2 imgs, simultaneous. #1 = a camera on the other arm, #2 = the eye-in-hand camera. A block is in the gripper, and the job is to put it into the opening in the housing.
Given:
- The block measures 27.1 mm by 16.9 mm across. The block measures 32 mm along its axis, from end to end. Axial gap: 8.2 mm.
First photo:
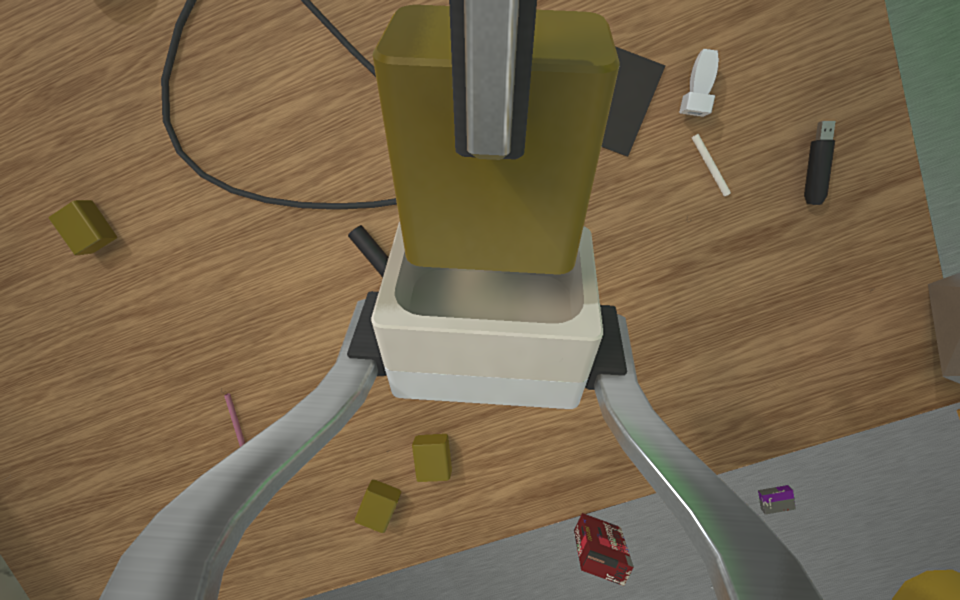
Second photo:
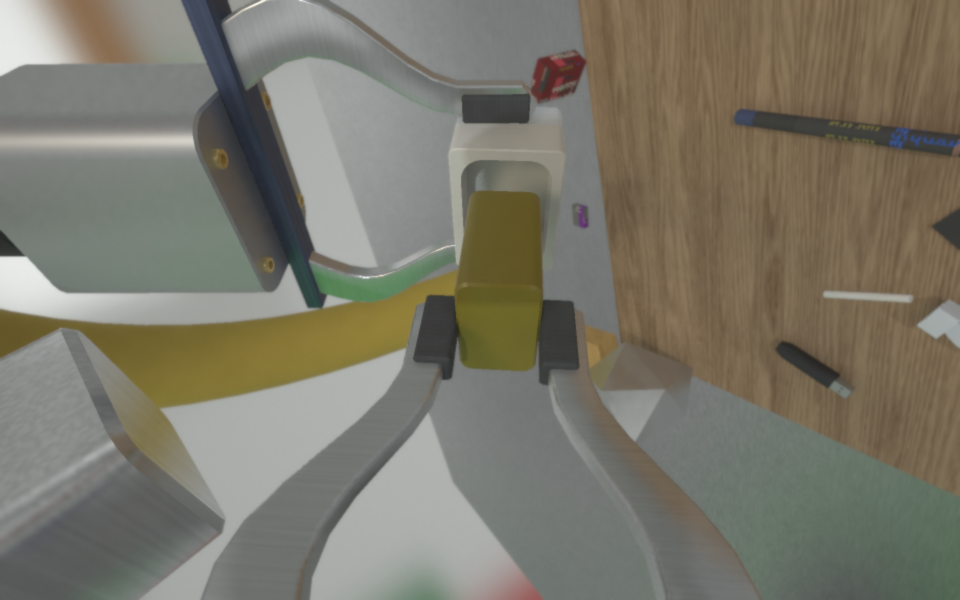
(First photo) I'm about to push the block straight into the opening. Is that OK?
Yes. It's lined up and straight, so push it straight in.
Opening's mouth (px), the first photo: (490, 270)
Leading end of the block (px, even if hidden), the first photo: (492, 236)
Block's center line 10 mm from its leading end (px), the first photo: (493, 187)
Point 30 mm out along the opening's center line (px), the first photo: (495, 113)
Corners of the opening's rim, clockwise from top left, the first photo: (411, 224), (578, 233), (586, 325), (388, 313)
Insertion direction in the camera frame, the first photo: [-0.02, 0.65, 0.76]
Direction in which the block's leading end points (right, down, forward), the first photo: [-0.02, 0.65, 0.76]
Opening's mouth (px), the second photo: (505, 216)
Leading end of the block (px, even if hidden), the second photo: (504, 235)
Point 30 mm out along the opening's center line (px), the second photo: (500, 297)
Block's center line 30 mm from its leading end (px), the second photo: (498, 326)
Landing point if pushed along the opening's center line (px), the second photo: (505, 216)
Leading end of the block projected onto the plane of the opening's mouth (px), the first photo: (490, 270)

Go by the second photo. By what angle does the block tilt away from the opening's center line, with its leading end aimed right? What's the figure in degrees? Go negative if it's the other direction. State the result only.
0.0
